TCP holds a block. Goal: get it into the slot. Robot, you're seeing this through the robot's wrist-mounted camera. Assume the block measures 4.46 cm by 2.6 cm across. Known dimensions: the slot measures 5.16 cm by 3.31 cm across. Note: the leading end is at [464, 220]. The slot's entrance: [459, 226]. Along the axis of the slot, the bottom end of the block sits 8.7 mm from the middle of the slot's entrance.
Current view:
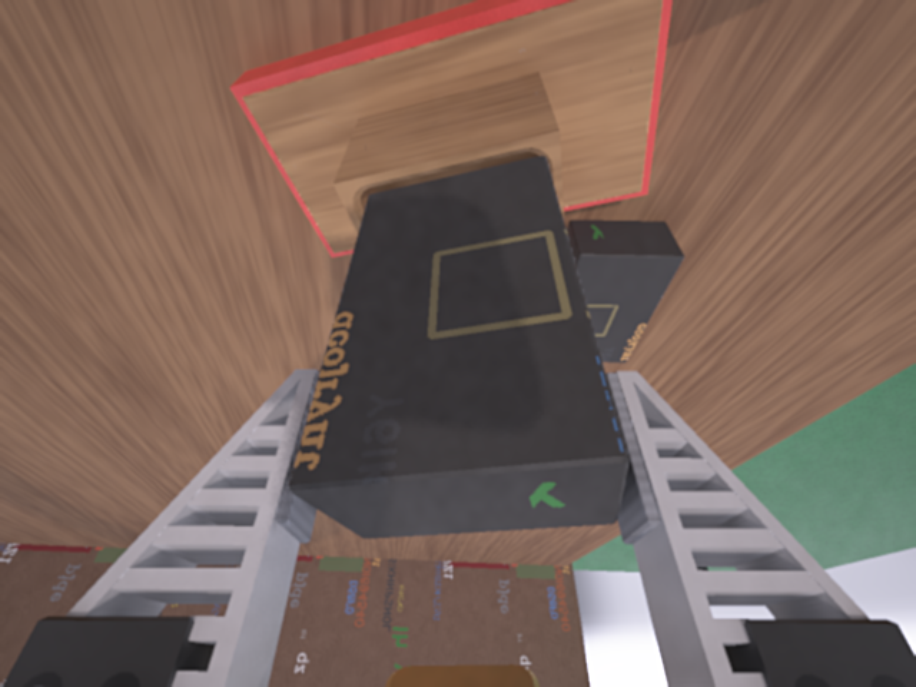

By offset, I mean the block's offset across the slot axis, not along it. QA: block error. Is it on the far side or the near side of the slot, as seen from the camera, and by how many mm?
Near side, 7.9 mm

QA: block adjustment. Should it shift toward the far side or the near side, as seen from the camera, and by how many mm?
Far side, 7.9 mm

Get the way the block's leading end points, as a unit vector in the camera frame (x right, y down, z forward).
[0.01, -0.77, 0.64]

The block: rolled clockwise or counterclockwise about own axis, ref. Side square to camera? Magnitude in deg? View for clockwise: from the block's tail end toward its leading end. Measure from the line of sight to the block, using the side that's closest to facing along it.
counterclockwise, 13°

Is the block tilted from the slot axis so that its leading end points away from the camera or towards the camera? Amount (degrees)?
0°

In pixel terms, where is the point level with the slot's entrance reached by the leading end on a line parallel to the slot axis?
[464, 202]

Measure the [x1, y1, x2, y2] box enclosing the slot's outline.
[353, 151, 552, 282]

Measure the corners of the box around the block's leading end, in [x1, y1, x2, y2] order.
[369, 156, 551, 270]

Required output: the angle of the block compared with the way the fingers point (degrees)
0°

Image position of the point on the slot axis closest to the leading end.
[459, 244]

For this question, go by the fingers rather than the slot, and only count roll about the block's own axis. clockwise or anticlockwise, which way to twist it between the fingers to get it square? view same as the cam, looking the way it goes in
clockwise

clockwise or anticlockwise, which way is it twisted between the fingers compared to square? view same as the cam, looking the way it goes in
anticlockwise

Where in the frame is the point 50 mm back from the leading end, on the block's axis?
[465, 376]

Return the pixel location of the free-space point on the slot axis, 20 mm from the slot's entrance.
[459, 271]
